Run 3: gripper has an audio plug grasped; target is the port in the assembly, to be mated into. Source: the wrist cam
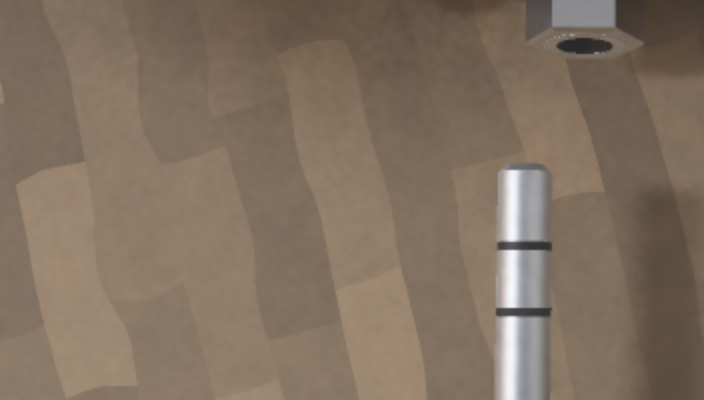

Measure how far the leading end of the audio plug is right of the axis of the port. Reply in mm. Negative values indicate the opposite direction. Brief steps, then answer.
Tip at (525, 165), port at (584, 46)
Gap along the axis ≈ 14.6 mm
Pushed straight in, it lands at (527, 42)
Its miss has a component of 57.5 px left
Scale that way ≈ 8.46 px/mm
Offset = 57.5 / 8.46 = 6.8 mm
Answer: -6.8
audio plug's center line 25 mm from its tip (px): (522, 382)
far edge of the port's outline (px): (583, 53)
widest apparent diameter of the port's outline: 57 px
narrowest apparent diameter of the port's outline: 16 px
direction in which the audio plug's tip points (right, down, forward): [0.01, -1.00, 0.08]
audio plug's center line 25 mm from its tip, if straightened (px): (522, 382)
